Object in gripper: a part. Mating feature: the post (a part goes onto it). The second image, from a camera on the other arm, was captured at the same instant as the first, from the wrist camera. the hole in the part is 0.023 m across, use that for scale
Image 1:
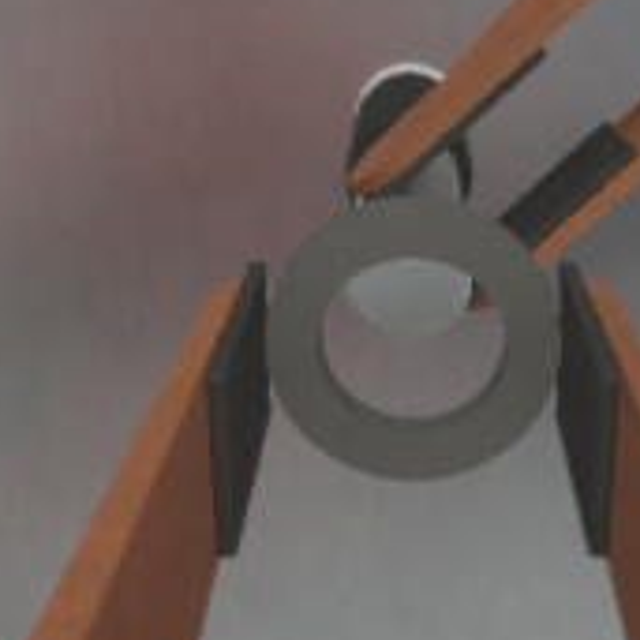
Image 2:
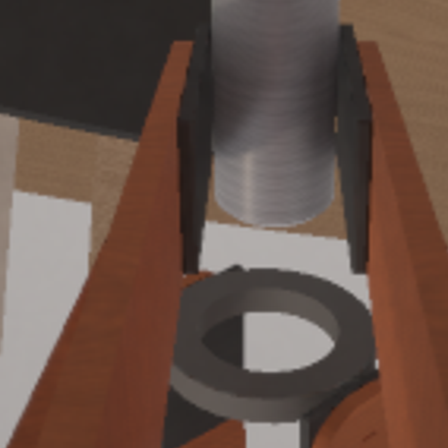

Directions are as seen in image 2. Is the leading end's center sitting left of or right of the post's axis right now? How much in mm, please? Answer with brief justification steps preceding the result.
Leading end at (268, 327), post at (274, 200)
Gap along the axis ≈ 23.6 mm
Pushed straight on, it lands at (268, 206)
Its miss has a component of 5.8 px left
Scale that way ≈ 6.51 px/mm
Offset = 5.8 / 6.51 = 0.9 mm
=> Left, 0.9 mm
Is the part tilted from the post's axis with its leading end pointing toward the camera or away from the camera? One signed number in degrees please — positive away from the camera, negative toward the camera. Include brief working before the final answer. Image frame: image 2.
Leading end at (268, 327)
10 mm back along its center line: (266, 373)
If it were straight, that would be at (268, 373)
The difference has a component of 0.0 px toward the camera
At about 3.7 px/mm, that's 0.0 / 3.7 = 0.0 mm
Its back end leans asin(0.0 / 10) = 0° that way
=> 0
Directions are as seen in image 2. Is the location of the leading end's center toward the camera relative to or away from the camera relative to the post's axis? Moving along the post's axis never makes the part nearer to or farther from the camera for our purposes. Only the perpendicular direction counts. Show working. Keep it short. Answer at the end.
Image 2: leading end at (268, 327), post at (274, 200)
Image 1: leading end at (413, 334), post at (408, 285)
Let g be the gap along the axis, d the offset away from image 2's camera, and s the offset to the right in image 2
s ≈ -0.9 mm
In image 2 it looks 21.2 mm out along the axis: 0.86 g - 0.51 d = 21.2
In image 1 it looks 6.1 mm out along the axis: 0.33 g + 0.65 d + 0.69 s = 6.1
Solving: g = 23.7 mm, d = -1.7 mm
=> Toward
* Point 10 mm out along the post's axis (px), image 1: (408, 310)
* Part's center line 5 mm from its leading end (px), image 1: (412, 348)
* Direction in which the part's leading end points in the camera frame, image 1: [0.03, -0.16, 0.99]
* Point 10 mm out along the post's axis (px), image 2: (274, 254)
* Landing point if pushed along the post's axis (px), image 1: (413, 273)
